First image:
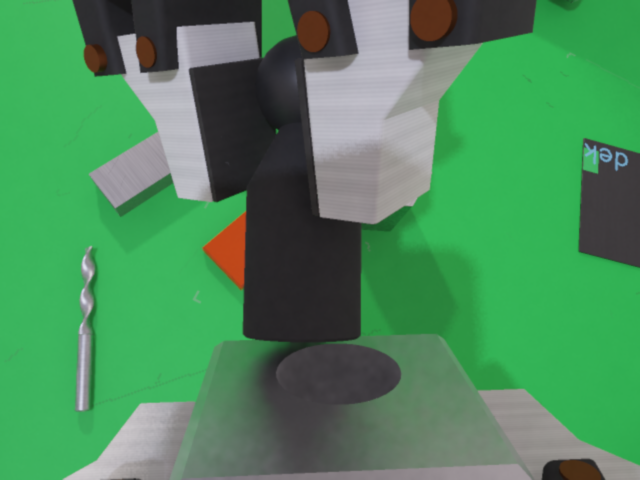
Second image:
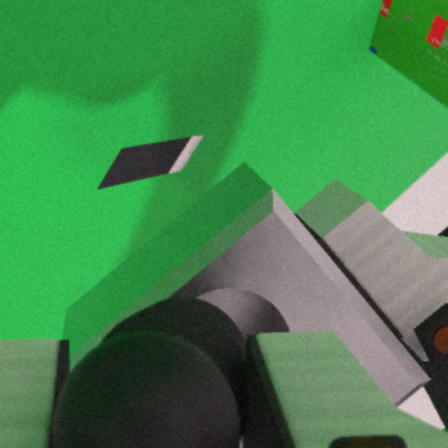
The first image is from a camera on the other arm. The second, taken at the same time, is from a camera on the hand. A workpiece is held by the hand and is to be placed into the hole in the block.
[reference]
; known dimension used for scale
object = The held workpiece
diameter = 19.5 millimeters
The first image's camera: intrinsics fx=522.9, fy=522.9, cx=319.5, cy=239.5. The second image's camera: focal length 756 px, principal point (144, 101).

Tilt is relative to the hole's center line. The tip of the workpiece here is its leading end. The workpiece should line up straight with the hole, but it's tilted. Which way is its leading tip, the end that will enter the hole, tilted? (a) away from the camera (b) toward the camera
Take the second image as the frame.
a
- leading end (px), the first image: (301, 336)
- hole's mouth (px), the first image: (338, 370)
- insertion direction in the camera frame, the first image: [0.01, 0.97, 0.24]
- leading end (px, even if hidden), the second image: (184, 364)
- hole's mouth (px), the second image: (228, 350)
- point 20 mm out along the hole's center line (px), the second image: (253, 416)
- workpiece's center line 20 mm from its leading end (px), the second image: (170, 387)
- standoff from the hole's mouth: 3.9 mm
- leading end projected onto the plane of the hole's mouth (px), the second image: (181, 353)
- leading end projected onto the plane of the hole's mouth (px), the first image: (302, 358)
